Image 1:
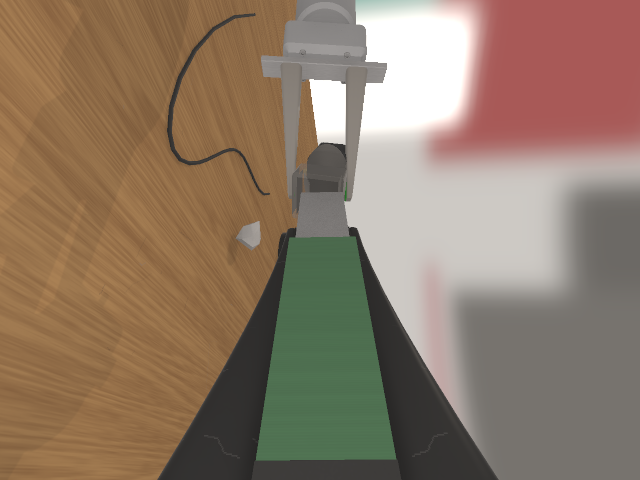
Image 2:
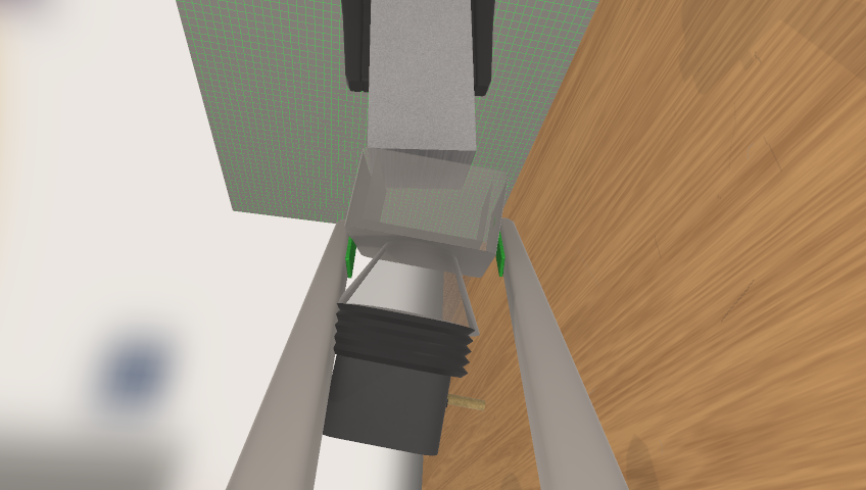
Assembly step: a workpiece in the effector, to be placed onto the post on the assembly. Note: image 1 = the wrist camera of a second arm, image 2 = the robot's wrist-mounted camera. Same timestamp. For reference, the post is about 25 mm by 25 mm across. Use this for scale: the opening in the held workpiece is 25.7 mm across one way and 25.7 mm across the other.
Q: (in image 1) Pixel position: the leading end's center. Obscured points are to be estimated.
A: [316, 199]
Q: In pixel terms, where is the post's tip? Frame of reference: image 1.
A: [322, 210]
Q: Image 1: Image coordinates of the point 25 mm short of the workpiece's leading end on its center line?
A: [323, 184]
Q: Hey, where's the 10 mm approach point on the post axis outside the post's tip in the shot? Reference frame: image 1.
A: [321, 203]
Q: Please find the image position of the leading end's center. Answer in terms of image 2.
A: [434, 183]
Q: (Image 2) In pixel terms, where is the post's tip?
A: [419, 170]
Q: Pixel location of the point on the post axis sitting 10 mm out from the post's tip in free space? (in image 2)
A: [419, 208]
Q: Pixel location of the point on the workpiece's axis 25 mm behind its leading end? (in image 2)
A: [414, 285]
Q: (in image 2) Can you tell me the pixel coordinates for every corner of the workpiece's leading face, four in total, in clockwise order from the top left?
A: [361, 144], [510, 171], [491, 214], [376, 193]
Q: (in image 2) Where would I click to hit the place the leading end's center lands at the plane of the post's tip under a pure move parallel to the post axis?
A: [434, 162]
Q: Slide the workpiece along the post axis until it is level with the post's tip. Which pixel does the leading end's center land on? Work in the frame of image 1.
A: [316, 203]
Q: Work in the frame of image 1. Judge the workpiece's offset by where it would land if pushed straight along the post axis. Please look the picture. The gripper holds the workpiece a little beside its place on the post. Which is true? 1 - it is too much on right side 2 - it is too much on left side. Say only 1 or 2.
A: 2
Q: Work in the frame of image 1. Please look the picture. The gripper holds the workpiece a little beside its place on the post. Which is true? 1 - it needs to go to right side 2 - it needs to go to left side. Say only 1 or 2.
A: 1
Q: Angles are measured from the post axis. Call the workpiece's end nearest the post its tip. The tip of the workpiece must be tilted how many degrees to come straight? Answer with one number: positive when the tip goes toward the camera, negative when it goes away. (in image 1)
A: -2.2°
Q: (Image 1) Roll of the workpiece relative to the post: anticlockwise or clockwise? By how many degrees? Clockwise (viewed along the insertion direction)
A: 3.9° anticlockwise
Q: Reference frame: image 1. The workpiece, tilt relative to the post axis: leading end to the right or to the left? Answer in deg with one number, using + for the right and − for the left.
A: -11.2
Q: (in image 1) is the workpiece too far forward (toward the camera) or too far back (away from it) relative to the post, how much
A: too far forward, 5.2 mm
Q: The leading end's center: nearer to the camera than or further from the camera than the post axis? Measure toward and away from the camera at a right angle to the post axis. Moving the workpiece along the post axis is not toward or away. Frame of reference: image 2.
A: nearer
